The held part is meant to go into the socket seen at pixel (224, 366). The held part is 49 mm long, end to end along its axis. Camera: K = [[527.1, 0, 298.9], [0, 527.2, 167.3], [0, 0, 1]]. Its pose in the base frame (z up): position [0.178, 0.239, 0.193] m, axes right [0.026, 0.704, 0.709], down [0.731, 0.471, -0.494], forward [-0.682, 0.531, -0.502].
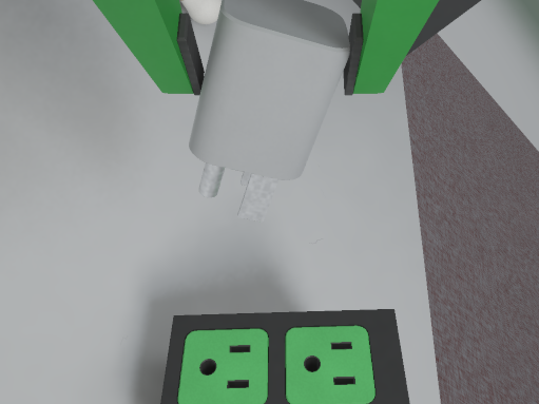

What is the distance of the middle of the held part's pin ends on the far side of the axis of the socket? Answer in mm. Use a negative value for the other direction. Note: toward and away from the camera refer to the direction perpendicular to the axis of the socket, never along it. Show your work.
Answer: Tip at [231, 197], socket at [224, 366]
Gap along the axis ≈ 84.6 mm
Pushed straight in, it lands at [255, 345]
Its miss has a component of 11.9 px away from the camera
Scale that way ≈ 2.64 px/mm
Offset = 11.9 / 2.64 = 4.5 mm
Final answer: +4.5
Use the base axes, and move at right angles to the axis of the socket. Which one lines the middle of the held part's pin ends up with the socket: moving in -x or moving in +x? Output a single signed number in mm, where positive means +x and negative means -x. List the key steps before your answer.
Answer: Move right ≈ -12.4 mm, along [-0.26, 0.67, 0.69]
Move away from the camera ≈ -4.5 mm, along [-0.97, -0.18, -0.18]
x: -12.4 × -0.26 + -4.5 × -0.97 = 7.6 mm
Final answer: +7.6
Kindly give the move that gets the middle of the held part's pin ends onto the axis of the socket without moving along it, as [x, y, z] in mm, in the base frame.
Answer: [7.5, -7.6, -7.8]
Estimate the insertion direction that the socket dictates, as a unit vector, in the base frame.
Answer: [0.00, 0.72, -0.70]
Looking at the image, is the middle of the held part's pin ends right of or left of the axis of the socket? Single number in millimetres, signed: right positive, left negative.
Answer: +12.4
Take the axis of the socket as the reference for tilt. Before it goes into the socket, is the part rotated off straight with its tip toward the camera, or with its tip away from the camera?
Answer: It's rotated with its tip toward the camera.
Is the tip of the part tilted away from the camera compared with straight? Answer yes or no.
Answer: no
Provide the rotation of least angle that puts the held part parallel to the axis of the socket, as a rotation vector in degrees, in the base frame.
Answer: [19, 7, 8]
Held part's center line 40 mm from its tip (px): [275, 54]
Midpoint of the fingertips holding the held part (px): [273, 83]
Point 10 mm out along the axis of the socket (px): [221, 354]
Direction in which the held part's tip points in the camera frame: [-0.30, 0.77, 0.56]
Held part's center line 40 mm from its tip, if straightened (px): [209, 65]
